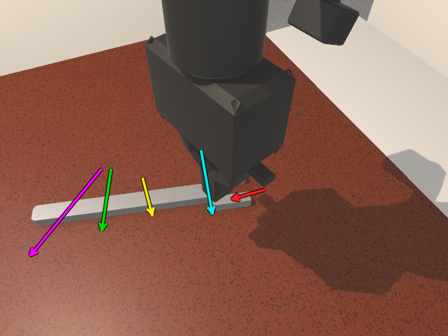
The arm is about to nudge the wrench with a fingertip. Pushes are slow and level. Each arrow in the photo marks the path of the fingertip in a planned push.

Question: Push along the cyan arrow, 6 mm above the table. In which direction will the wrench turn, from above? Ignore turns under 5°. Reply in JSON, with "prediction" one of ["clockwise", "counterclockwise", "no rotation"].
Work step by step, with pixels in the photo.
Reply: The push goes from (201, 150) to (212, 213).
In the photo, it goes mostly down.
The center of mass is at (153, 200).
The push's line passes right of the center of mass.
Pushing down, right of the center of mass, turns it clockwise.
Answer: {"prediction": "clockwise"}
